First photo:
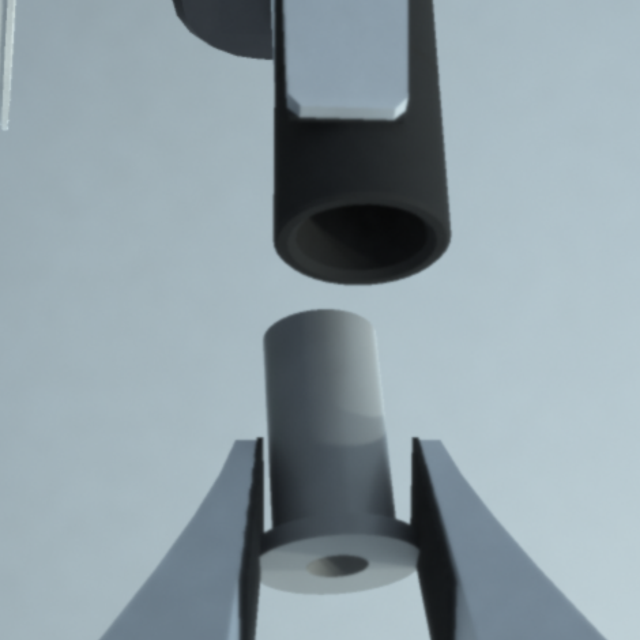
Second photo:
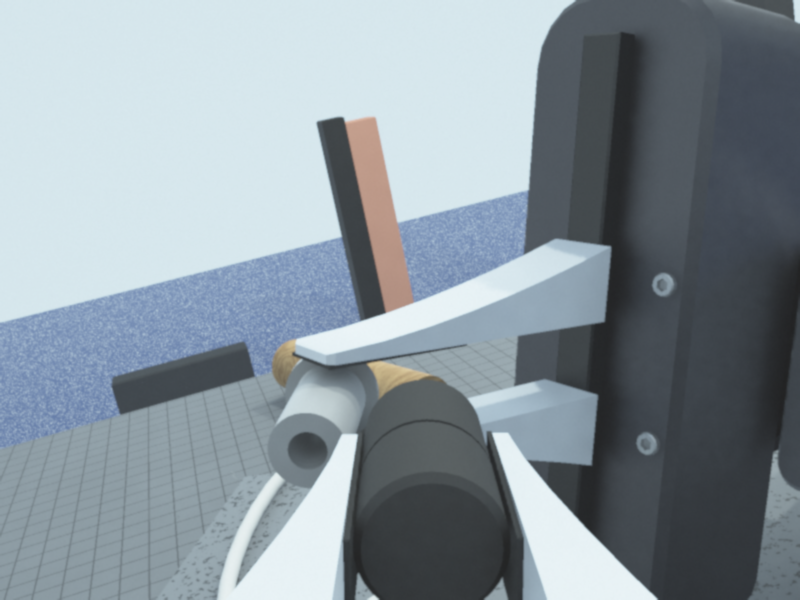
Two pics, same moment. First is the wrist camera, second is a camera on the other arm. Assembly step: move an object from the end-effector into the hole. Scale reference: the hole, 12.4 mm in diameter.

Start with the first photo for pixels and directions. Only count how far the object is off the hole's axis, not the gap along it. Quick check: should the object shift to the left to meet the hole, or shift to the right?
It should shift to the right.

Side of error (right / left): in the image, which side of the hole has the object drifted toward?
Left

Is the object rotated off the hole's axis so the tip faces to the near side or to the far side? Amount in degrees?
far side, 4°

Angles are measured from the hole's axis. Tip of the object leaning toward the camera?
No

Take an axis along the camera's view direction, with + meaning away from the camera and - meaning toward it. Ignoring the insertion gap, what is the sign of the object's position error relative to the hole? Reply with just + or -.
+

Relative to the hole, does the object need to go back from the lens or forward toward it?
Forward toward the lens, 16.6 mm.

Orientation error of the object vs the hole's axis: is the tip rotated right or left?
left

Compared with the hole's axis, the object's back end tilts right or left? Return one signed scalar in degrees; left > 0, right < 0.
-3
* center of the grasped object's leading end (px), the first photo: (319, 339)
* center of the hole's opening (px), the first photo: (362, 244)
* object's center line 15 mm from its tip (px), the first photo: (329, 470)
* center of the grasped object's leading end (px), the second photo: (307, 450)
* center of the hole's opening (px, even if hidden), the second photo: (423, 434)
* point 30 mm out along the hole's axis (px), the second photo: (418, 376)
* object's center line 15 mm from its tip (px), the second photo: (324, 413)
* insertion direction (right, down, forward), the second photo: [0.00, 0.19, -0.98]
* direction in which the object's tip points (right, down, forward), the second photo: [-0.07, 0.24, -0.97]
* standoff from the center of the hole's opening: 1.6 mm
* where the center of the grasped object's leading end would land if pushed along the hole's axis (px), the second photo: (306, 454)
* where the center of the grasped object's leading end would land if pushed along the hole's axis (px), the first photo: (319, 325)
